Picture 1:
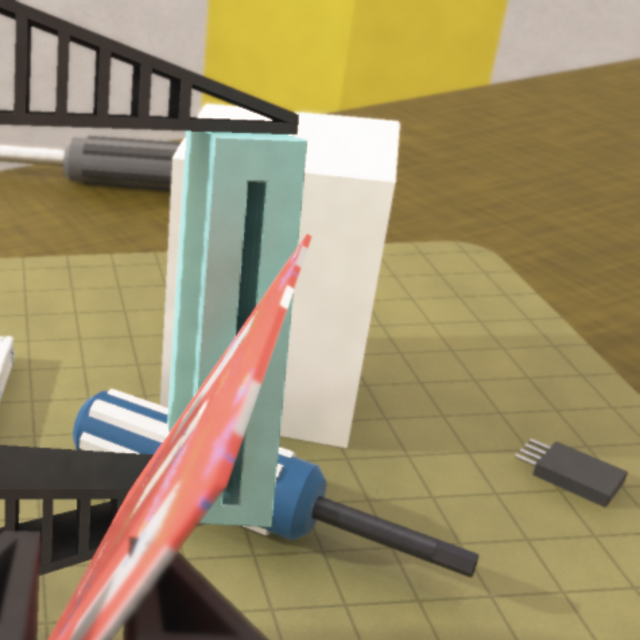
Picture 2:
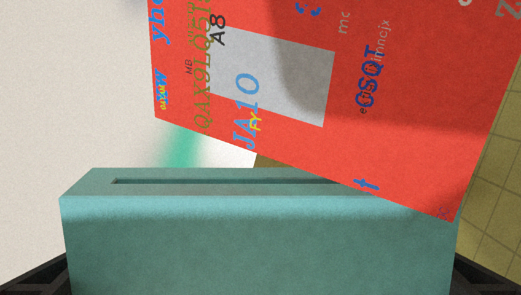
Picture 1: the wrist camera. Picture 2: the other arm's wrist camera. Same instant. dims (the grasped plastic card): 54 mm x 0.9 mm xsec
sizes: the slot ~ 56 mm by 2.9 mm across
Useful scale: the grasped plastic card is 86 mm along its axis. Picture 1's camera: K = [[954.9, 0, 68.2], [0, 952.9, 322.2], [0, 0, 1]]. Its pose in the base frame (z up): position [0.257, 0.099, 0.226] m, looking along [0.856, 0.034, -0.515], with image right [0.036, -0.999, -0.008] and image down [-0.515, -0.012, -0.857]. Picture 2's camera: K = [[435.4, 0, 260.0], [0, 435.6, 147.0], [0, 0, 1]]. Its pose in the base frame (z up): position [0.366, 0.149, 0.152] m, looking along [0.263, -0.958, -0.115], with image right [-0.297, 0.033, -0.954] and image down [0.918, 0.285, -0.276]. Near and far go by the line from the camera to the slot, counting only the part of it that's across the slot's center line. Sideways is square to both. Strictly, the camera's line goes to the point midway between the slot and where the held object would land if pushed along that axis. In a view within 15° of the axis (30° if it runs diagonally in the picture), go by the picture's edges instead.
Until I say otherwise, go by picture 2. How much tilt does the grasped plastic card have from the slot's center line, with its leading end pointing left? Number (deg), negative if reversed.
5
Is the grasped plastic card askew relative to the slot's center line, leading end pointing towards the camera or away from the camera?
away
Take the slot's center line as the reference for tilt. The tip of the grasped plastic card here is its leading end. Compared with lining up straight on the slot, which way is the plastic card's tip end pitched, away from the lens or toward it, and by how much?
Away from the lens, 15°
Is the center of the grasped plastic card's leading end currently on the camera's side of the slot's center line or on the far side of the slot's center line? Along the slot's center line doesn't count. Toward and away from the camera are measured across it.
camera's side
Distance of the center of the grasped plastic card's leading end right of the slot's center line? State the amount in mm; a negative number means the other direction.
3
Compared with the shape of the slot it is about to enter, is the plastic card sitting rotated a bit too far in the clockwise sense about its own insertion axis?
Yes
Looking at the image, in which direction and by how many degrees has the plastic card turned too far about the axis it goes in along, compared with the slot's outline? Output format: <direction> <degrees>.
clockwise 28
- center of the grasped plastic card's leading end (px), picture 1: (214, 371)
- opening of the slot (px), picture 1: (243, 350)
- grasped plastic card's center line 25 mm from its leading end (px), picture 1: (185, 431)
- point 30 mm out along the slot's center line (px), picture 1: (274, 408)
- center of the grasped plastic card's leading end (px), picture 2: (284, 162)
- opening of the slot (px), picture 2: (269, 180)
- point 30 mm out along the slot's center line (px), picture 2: (270, 6)
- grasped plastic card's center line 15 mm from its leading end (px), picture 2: (294, 78)
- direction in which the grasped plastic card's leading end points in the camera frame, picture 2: [-0.07, 0.85, 0.53]
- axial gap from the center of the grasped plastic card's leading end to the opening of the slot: 5 mm
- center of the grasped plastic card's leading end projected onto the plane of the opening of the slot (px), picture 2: (283, 191)
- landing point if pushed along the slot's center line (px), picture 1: (211, 362)
